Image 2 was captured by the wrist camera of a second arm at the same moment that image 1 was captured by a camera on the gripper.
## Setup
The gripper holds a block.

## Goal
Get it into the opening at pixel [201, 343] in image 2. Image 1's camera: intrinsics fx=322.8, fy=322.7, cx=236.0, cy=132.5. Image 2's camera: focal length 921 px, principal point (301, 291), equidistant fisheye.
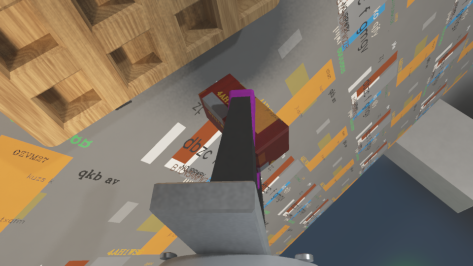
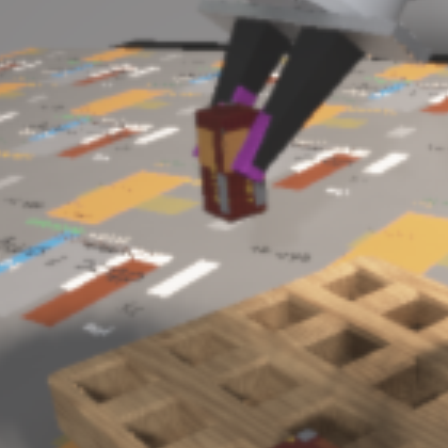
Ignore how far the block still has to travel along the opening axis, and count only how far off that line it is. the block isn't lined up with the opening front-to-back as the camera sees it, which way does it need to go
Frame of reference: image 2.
forward, toward the camera

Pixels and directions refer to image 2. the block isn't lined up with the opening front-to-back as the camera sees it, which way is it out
back, away from the camera

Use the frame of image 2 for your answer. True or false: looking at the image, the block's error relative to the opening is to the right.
True

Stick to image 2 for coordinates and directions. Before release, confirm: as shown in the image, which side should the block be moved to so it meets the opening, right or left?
Left

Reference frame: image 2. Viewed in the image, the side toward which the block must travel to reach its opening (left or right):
Left
